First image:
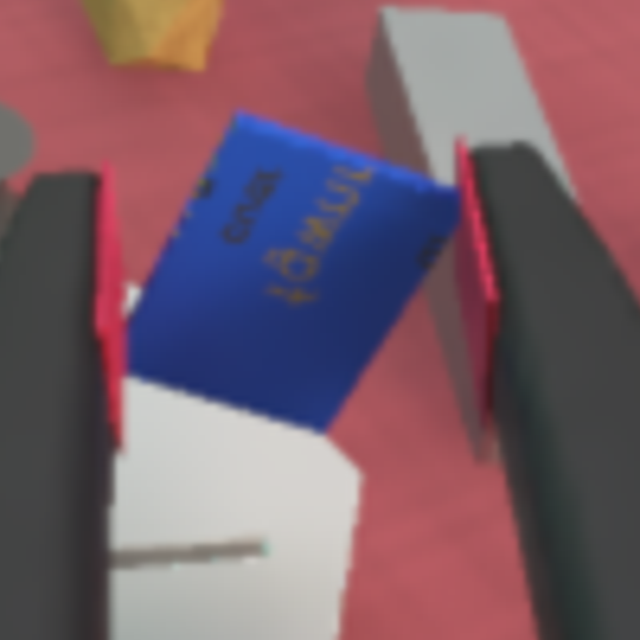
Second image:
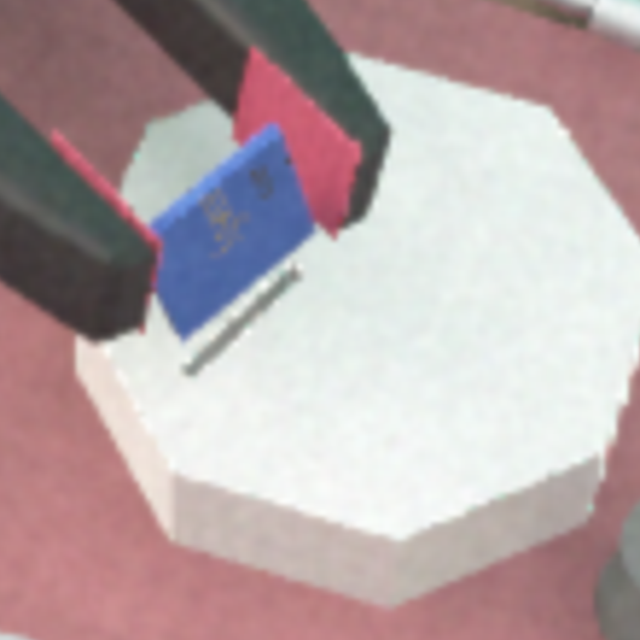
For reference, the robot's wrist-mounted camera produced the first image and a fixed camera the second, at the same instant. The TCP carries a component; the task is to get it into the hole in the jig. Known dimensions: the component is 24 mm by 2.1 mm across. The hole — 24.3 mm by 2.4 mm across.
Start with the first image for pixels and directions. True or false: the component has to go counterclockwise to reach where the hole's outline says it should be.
True.
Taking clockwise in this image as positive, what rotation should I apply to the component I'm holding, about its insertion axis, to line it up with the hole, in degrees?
-11°
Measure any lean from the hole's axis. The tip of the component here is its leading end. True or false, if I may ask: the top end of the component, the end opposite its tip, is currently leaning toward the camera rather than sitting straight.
False
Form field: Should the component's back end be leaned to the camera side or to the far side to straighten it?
The back end should be leaned 5° to the camera side.
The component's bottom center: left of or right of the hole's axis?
Right
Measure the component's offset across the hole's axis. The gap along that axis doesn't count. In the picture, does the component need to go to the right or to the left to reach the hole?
It needs to go to the left.
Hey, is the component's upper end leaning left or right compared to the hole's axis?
Right
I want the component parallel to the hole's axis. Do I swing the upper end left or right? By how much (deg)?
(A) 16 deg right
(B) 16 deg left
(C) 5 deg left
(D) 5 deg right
B
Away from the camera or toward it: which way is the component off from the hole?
away
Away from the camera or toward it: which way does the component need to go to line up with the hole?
toward
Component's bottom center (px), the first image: (215, 399)
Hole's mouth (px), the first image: (155, 554)
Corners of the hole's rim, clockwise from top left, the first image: (39, 554), (264, 536), (269, 553), (43, 572)
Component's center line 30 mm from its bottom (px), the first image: (346, 173)
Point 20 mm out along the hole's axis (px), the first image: (176, 421)
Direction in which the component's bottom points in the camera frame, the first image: [-0.48, 0.76, 0.44]
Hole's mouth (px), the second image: (242, 319)
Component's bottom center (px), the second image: (246, 283)
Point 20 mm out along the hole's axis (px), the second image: (247, 236)
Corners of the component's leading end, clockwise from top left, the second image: (174, 333), (308, 222), (318, 233), (183, 344)
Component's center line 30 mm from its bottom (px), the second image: (208, 192)
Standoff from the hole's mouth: 18 mm
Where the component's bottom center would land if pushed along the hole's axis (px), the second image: (242, 358)
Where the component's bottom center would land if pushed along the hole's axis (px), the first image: (194, 521)
